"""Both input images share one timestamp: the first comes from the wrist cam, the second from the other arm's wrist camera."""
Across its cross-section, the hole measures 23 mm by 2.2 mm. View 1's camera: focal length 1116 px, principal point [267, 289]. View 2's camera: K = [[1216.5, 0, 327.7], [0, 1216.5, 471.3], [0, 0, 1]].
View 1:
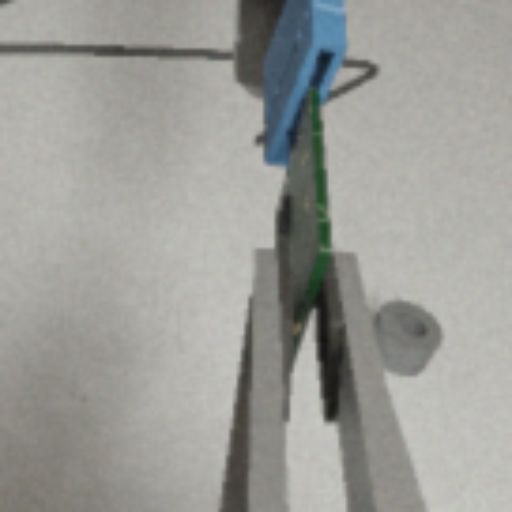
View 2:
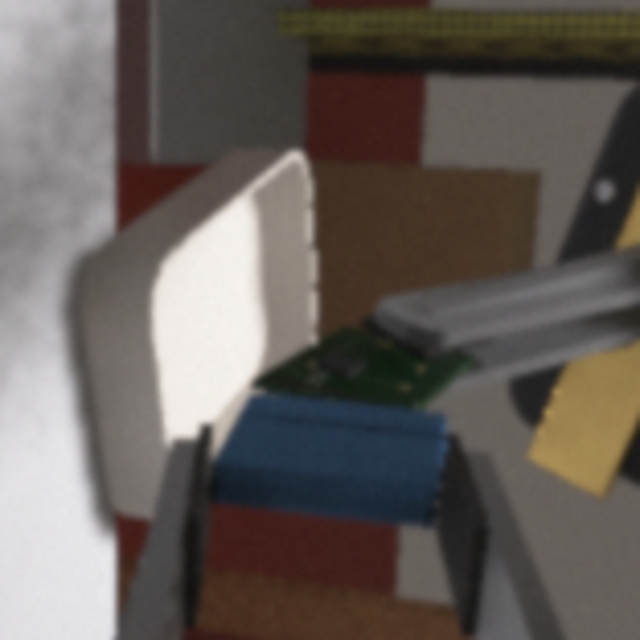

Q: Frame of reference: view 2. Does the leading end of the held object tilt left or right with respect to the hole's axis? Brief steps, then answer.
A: Leading end at [326, 403]
30 mm back along its center line: [393, 354]
If it were straight, that would be at [352, 335]
The difference has a component of 45.8 px right
At about 6.39 px/mm, that's 45.8 / 6.39 = 7.2 mm
Its tail end leans asin(7.2 / 30) = 14° that way, so its leading end points left
So: Left
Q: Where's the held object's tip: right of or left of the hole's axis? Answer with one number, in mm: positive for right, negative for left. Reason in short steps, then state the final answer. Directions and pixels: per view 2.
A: Leading end at [326, 403], hole at [346, 421]
Gap along the axis ≈ 6.2 mm
Pushed straight in, it lands at [319, 419]
Its miss has a component of 25.7 px left
Scale that way ≈ 7.71 px/mm
Offset = 25.7 / 7.71 = 3.3 mm
So: -3.3
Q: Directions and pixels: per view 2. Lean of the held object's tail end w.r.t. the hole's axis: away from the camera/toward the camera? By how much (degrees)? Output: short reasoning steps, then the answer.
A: Leading end at [326, 403]
30 mm back along its center line: [393, 354]
If it were straight, that would be at [352, 335]
The difference has a component of 2.3 px away from the camera
At about 6.08 px/mm, that's 2.3 / 6.08 = 0.4 mm
Its tail end leans asin(0.4 / 30) = 1° that way, so its leading end points toward the camera
So: 1° away
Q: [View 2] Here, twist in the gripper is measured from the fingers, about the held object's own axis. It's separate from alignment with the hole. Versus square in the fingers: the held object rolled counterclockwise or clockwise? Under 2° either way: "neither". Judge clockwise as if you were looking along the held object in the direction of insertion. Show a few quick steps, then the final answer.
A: Across its leading end, its midline runs from [250, 384] to [404, 422]
Square in the fingers, that would run from [253, 370] to [400, 436]
So it's rolled about 11° clockwise
So: Clockwise
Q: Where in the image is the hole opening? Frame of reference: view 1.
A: [303, 108]
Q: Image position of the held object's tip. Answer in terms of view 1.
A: [296, 154]
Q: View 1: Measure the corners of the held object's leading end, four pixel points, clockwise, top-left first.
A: [309, 87], [320, 90], [284, 216], [274, 214]
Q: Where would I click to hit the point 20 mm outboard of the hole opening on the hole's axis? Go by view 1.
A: [307, 210]
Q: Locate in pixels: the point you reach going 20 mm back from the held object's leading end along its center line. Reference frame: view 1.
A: [299, 235]
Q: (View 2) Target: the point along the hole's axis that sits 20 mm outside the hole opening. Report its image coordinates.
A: [363, 370]
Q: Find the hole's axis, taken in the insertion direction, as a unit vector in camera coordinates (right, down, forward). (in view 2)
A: [-0.13, 0.41, -0.90]
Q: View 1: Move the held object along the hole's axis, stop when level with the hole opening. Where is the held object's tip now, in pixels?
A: [295, 125]
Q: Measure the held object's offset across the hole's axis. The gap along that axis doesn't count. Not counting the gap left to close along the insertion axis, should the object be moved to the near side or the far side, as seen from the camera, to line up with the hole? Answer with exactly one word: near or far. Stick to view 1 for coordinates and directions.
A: near
